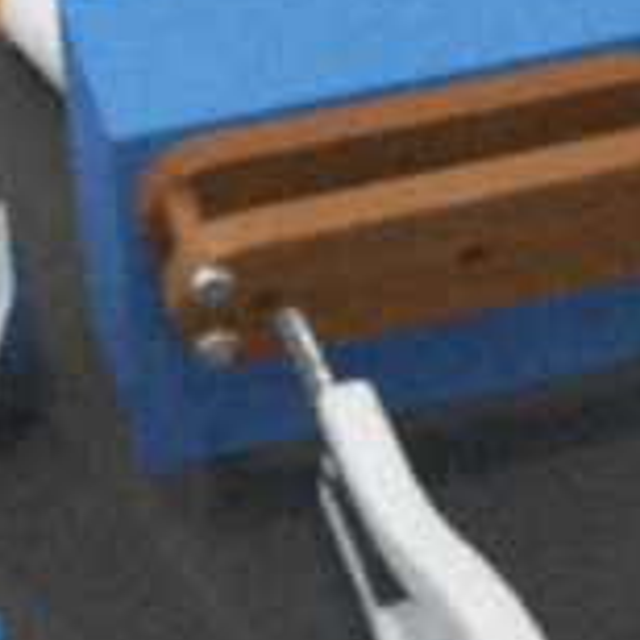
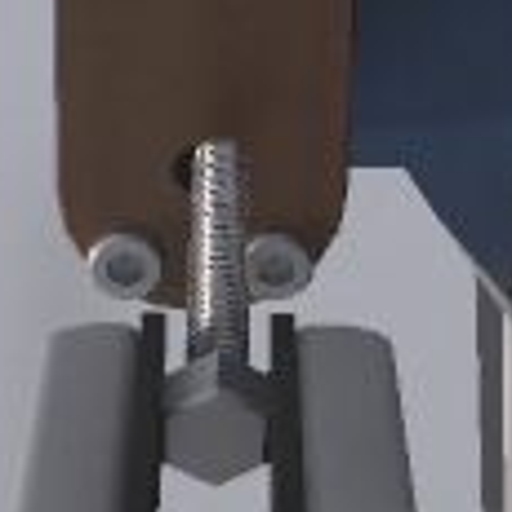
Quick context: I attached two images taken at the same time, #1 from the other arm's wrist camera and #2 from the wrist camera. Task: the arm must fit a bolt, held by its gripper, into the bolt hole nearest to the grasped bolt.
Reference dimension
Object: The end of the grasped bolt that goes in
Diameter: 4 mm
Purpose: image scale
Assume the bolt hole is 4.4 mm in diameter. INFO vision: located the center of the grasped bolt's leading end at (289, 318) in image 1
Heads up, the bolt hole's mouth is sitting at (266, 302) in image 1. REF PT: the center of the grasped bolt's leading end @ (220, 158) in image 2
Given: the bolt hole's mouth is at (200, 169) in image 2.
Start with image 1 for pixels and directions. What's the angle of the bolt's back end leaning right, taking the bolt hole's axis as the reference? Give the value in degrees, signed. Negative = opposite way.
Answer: 0.0
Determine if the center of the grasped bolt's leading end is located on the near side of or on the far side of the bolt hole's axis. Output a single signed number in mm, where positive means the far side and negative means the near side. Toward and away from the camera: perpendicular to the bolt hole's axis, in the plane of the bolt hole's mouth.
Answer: 2.2
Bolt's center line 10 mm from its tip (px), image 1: (310, 365)
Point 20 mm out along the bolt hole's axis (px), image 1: (307, 399)
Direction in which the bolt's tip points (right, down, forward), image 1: [-0.27, -0.57, 0.77]
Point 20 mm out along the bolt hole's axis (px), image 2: (194, 334)
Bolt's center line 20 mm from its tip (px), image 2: (217, 326)
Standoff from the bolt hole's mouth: 2.6 mm
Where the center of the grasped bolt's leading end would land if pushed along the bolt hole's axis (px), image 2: (221, 140)
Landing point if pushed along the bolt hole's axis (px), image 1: (283, 306)
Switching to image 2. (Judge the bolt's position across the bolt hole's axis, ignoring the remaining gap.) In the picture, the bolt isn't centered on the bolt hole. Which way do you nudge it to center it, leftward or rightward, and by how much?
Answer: Leftward, 1.5 mm
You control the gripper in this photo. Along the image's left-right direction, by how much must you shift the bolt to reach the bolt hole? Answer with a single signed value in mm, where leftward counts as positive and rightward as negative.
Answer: +1.5 mm
